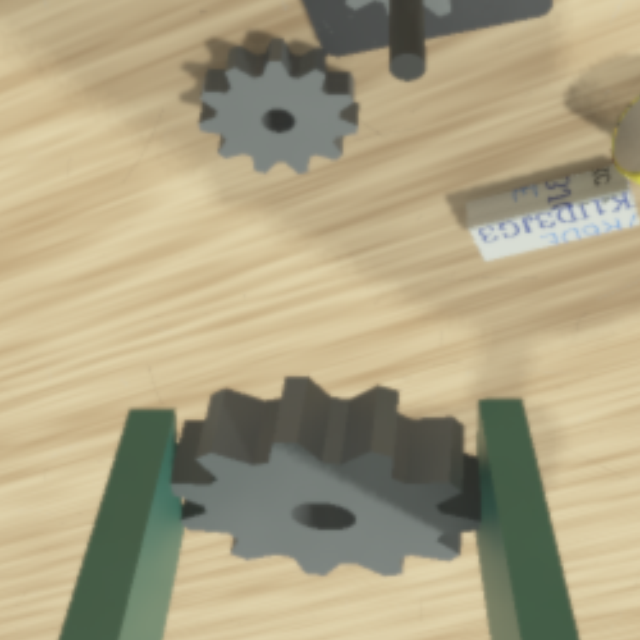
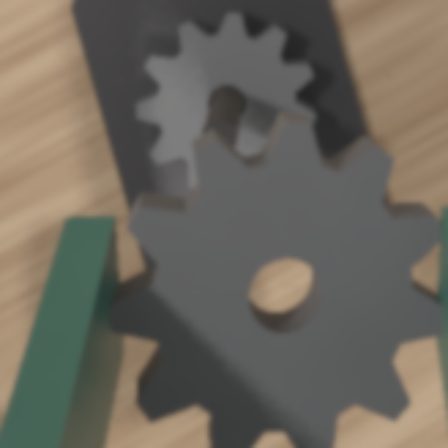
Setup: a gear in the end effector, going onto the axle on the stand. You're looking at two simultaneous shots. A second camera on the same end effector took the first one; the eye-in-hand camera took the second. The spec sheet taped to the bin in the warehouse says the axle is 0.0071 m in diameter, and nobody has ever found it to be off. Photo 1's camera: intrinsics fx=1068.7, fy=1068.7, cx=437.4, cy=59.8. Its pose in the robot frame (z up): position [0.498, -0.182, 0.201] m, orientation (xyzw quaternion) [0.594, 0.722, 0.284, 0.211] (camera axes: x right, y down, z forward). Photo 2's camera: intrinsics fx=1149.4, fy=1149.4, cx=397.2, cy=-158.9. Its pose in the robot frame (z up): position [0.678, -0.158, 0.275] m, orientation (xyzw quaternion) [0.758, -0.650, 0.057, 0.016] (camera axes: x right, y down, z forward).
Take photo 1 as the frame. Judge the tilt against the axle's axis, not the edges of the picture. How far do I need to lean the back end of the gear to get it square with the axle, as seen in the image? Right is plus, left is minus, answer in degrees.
5°

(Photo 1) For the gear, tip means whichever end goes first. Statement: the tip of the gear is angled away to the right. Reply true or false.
true

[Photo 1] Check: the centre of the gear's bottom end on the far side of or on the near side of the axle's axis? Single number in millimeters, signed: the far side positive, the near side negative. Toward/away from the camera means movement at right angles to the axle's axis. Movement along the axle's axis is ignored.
-1

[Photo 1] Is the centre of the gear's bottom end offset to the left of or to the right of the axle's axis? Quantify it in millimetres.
Left, 11 mm

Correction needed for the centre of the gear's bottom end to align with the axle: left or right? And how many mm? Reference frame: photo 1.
Right, 11 mm

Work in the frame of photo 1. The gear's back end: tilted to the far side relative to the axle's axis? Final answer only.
Yes

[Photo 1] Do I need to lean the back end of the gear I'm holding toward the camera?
Yes.
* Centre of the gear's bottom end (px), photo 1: (332, 453)
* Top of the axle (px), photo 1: (407, 67)
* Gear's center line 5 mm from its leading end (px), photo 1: (327, 490)
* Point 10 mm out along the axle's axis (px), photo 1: (408, 104)
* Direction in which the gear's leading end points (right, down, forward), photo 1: [0.06, -0.69, 0.72]
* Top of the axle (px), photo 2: (219, 138)
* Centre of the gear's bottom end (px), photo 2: (278, 276)
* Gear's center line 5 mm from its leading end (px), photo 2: (282, 287)
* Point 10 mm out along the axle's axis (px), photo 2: (216, 150)
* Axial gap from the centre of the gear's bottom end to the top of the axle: 79 mm
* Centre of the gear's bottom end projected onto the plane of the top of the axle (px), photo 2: (276, 143)
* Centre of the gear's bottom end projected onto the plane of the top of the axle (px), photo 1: (350, 62)

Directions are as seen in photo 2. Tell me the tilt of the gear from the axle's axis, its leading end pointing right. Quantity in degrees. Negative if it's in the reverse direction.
-5

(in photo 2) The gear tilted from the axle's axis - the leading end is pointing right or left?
Left
